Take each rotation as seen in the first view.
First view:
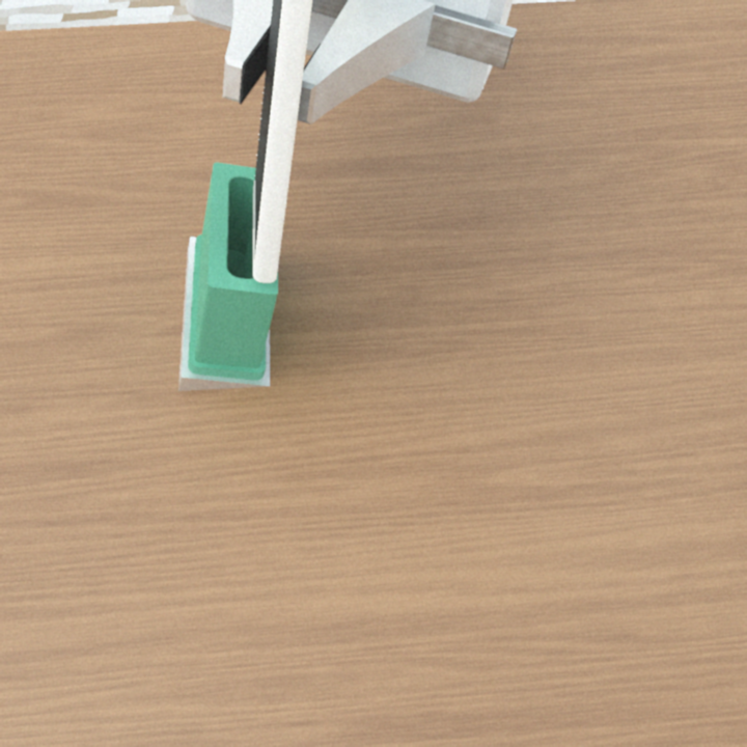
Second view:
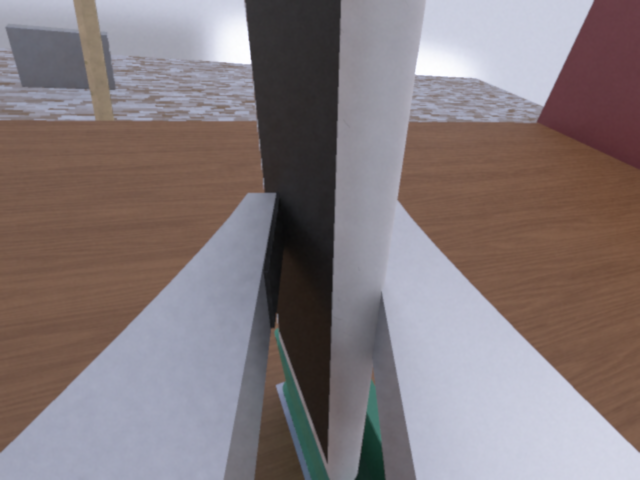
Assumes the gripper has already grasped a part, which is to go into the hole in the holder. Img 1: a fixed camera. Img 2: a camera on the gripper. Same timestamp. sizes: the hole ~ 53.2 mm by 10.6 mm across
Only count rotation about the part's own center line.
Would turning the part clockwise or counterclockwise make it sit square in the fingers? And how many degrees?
Clockwise, 20.6°
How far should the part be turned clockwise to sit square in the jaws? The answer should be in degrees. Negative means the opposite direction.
20.6
